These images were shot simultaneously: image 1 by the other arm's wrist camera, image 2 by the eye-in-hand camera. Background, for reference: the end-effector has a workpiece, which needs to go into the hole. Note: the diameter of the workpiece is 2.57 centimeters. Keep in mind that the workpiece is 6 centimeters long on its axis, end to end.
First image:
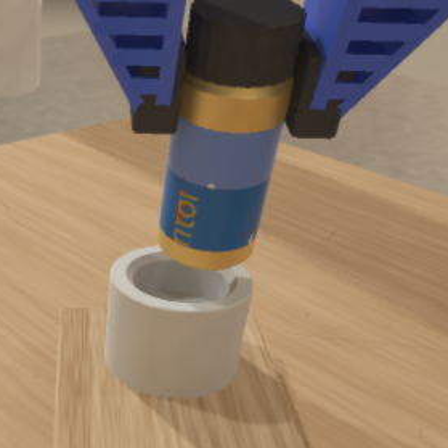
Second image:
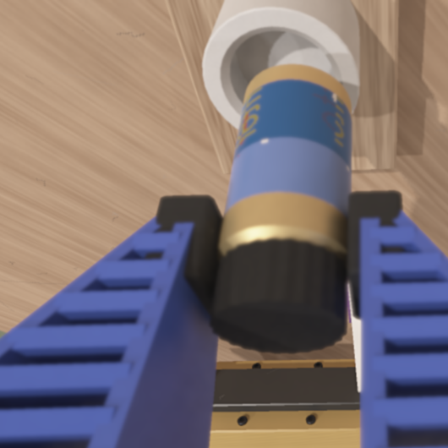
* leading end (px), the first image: (203, 247)
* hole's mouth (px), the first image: (181, 275)
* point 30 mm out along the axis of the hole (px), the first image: (196, 168)
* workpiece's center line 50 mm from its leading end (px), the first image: (239, 55)
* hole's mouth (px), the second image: (282, 85)
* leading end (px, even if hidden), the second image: (299, 102)
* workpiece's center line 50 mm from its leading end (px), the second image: (283, 282)
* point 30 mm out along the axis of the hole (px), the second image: (268, 161)
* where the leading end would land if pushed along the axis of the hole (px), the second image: (302, 83)
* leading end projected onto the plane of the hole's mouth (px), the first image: (199, 275)
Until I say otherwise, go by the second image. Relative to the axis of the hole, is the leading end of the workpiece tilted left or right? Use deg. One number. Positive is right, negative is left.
-2
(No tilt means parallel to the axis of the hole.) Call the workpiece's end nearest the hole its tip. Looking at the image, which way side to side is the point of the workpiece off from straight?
Left
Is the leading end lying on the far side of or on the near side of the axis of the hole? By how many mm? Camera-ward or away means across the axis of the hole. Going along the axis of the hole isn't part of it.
near side, 1.8 mm
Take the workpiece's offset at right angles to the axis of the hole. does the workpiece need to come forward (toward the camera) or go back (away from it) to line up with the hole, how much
back, 1.8 mm
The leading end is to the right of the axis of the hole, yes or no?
yes
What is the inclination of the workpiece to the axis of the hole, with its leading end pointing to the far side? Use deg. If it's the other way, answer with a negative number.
-8
